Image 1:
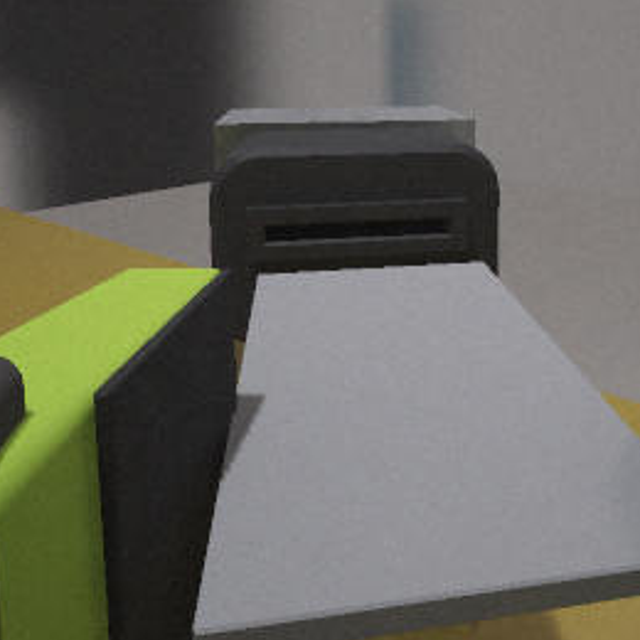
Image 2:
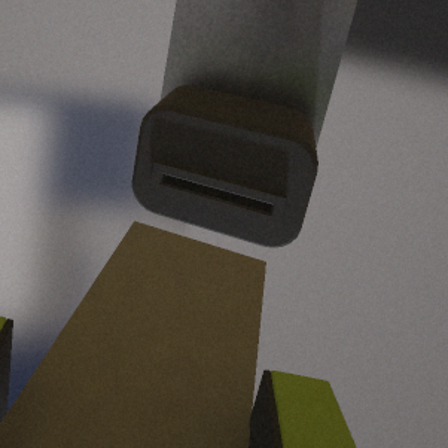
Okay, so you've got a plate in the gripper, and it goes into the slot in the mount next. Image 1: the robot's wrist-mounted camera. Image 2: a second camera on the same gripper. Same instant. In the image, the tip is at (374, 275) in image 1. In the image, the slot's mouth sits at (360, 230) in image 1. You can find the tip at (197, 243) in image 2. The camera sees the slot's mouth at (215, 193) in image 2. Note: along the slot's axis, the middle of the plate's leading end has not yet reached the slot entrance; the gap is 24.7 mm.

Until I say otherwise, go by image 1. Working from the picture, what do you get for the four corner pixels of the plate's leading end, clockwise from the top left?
(258, 274), (482, 261), (482, 275), (258, 289)
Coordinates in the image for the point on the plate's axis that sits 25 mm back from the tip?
(398, 348)
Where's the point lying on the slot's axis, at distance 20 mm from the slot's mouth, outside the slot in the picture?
(371, 264)
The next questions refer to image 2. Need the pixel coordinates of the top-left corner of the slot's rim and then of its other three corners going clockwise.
(162, 174), (272, 205), (270, 214), (161, 183)
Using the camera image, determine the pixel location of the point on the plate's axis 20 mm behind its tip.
(174, 305)
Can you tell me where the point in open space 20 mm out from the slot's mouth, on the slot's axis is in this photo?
(200, 232)
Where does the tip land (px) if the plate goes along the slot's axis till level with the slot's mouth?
(215, 194)
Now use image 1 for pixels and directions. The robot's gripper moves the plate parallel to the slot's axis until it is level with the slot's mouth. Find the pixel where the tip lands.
(359, 231)
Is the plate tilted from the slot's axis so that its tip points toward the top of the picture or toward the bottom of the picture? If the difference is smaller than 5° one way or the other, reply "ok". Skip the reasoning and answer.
ok
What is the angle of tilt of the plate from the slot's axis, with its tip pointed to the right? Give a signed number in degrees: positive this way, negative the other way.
0
